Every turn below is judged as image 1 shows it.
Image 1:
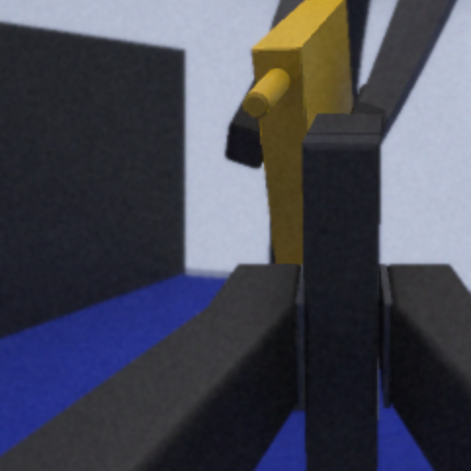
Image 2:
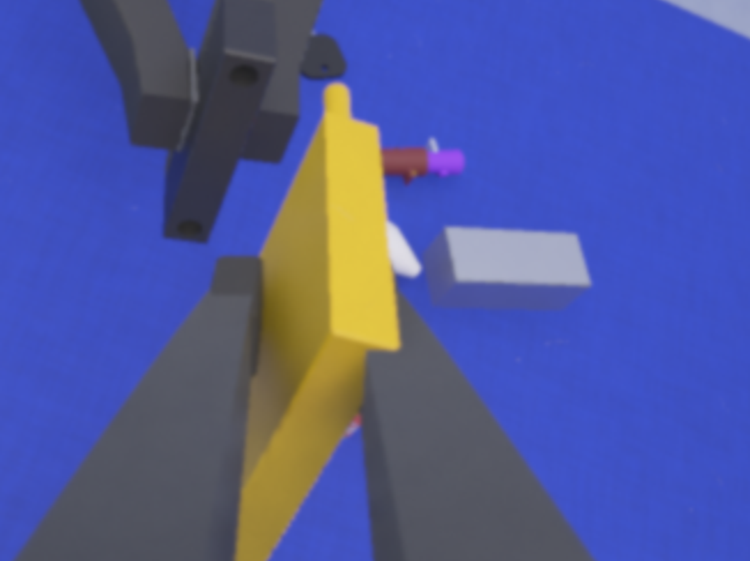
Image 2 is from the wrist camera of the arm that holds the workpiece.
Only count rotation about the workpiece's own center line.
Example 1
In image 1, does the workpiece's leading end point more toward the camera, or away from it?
Toward
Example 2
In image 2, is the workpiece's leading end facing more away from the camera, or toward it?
Away
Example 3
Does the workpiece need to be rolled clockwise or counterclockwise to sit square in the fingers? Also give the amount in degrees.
Clockwise, 20°
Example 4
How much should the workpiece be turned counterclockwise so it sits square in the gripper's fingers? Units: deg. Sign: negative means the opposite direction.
-20
